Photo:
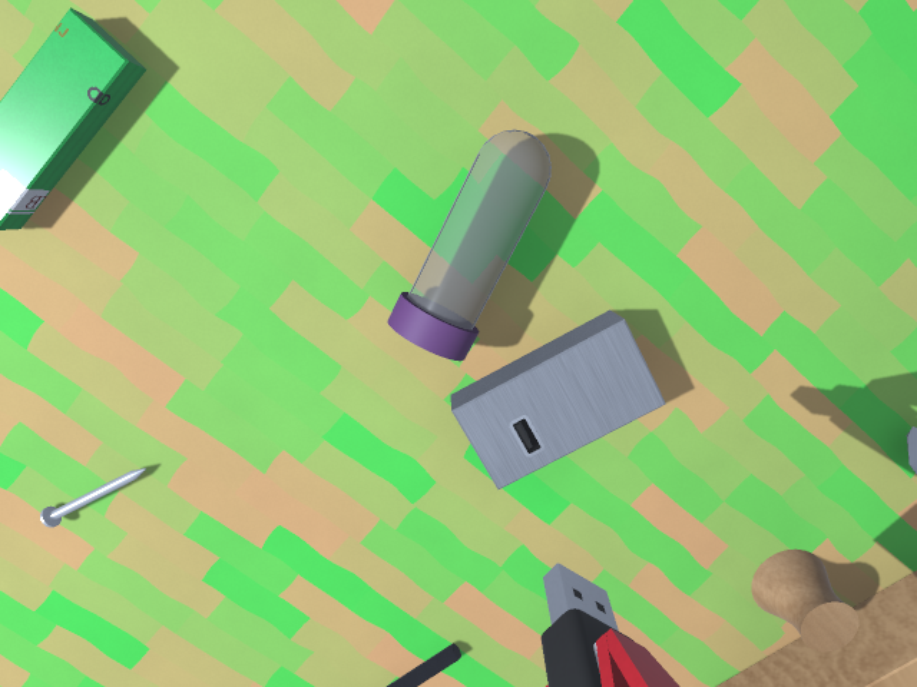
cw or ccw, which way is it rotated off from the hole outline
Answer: ccw
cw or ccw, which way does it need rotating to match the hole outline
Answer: cw
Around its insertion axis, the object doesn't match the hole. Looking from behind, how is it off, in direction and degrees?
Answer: Counter-clockwise by 25.6°
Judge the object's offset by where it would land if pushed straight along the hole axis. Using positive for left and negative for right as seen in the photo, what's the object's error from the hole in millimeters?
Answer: +1.2 mm
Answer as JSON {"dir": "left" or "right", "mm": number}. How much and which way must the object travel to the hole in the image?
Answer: {"dir": "right", "mm": 1.2}
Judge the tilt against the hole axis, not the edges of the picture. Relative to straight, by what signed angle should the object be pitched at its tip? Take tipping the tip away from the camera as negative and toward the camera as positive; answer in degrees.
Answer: -7.5°
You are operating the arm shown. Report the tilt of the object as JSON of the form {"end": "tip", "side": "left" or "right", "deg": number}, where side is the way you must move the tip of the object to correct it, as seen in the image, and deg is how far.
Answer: {"end": "tip", "side": "left", "deg": 4.4}
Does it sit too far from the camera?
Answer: No.
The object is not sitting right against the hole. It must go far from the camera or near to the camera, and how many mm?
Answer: Far from the camera, by 7.8 mm.
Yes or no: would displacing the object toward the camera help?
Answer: No
